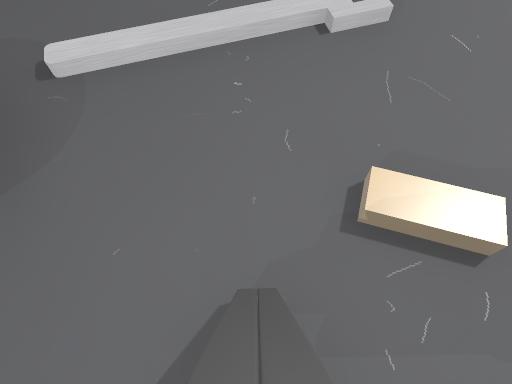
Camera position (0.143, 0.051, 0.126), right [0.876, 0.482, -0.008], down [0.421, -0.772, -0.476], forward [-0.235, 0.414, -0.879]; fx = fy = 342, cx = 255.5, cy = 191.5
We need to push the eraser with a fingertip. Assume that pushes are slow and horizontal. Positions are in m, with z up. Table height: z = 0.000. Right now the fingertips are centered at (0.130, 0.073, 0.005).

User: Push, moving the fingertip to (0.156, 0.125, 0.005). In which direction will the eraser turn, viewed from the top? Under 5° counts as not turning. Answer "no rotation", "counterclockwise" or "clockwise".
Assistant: clockwise

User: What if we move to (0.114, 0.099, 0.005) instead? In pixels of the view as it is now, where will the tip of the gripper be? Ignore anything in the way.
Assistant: (253, 212)

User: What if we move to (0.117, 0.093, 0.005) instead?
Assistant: (251, 229)
